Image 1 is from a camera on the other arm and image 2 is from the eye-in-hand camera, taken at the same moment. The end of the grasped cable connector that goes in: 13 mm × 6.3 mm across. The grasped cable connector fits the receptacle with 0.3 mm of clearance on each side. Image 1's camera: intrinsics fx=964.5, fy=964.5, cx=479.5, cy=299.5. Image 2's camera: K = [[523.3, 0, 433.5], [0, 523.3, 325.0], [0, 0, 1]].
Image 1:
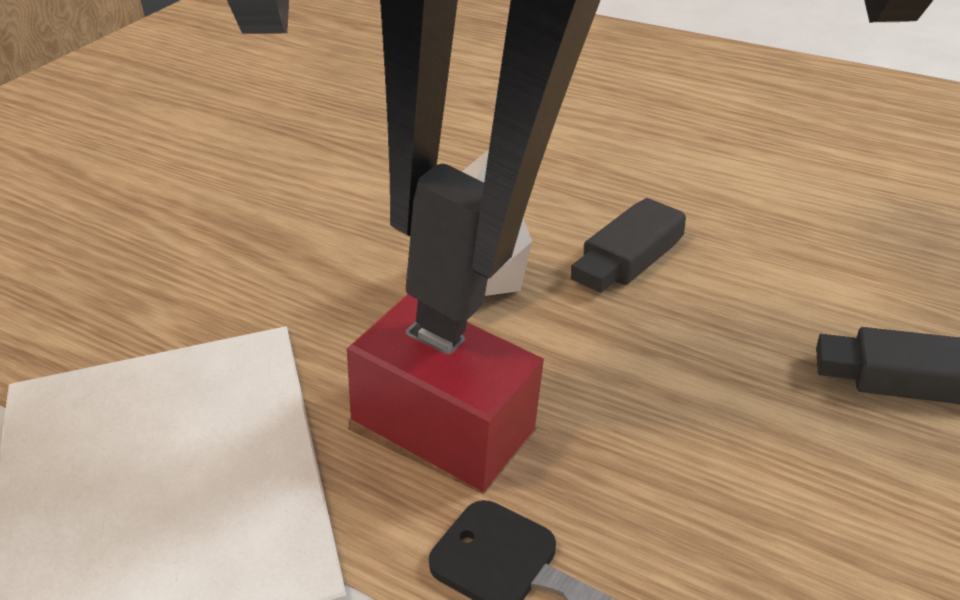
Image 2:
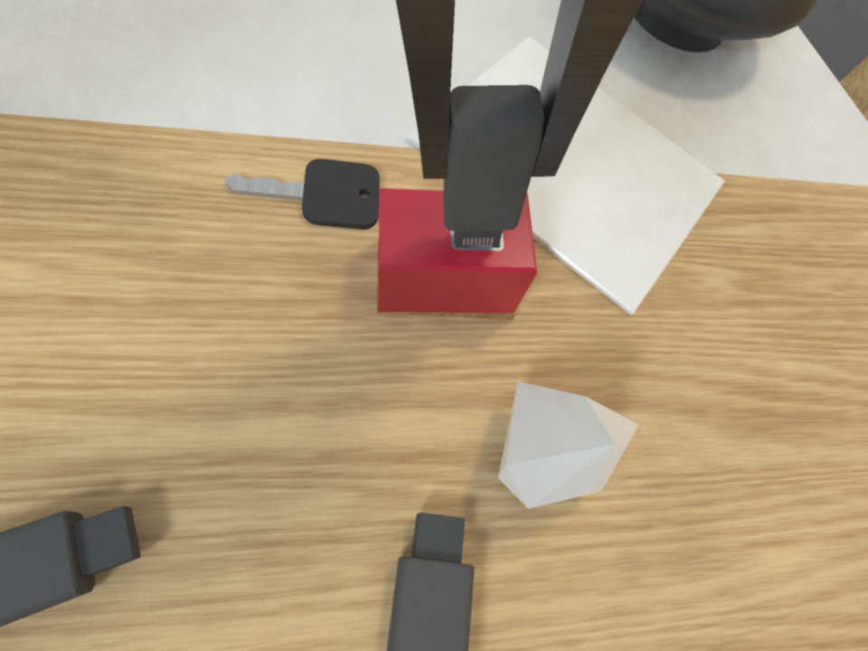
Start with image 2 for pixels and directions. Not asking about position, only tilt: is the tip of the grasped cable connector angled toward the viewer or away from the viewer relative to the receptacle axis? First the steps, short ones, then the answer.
Tip at [476, 236]
30 mm back along its center line: [487, 166]
If it were straight, that would be at [498, 167]
The difference has a component of 2.7 px toward the viewer
At about 3.36 px/mm, that's 2.7 / 3.36 = 0.8 mm
Its back end leans asin(0.8 / 30) = 2° that way, so its tip points away from the viewer
=> Away
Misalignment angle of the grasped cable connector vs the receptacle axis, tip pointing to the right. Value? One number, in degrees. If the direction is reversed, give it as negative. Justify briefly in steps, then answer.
Tip at [476, 236]
30 mm back along its center line: [487, 166]
If it were straight, that would be at [498, 167]
The difference has a component of 10.7 px to the left
At about 4.25 px/mm, that's 10.7 / 4.25 = 2.5 mm
Its back end leans asin(2.5 / 30) = 5° that way, so its tip points to the right
=> 5
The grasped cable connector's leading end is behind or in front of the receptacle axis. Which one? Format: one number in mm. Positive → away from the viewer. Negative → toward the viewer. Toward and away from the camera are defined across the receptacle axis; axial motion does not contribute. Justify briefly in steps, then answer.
Image 2: tip at [476, 236], receptacle at [477, 237]
Image 1: tip at [440, 326], receptacle at [435, 335]
Let g be the gap along the axis, d the offset away from image 2's camera, and s the offset to the right in image 2
s ≈ -0.3 mm
In image 2 it looks 0.3 mm out along the axis: 0.56 g + 0.83 d = 0.3
In image 1 it looks 2.4 mm out along the axis: 0.73 g - 0.42 d + 0.54 s = 2.4
Solving: g = 2.7 mm, d = -1.4 mm
=> -1.4
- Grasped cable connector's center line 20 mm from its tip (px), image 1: [447, 273]
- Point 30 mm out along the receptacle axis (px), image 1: [437, 250]
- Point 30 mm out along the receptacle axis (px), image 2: [498, 170]
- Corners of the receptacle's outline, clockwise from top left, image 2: [453, 226], [498, 227], [500, 248], [454, 247]
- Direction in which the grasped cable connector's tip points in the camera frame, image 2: [-0.01, 0.39, 0.92]
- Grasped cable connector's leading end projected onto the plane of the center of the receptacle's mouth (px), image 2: [474, 241]
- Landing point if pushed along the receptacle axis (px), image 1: [440, 333]
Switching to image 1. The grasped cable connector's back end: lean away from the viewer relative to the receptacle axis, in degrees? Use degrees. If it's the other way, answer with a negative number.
-3
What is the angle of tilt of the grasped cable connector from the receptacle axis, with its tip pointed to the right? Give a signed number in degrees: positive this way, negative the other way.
-4
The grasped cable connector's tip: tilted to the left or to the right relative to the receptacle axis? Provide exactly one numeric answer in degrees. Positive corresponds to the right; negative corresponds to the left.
-4
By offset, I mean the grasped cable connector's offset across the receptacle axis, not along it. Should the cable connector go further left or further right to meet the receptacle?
left
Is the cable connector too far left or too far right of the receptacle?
right
